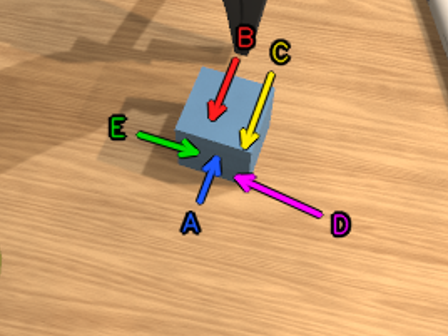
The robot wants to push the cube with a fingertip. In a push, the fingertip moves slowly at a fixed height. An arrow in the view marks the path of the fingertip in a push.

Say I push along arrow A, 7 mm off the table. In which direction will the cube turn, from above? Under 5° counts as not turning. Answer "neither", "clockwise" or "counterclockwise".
neither
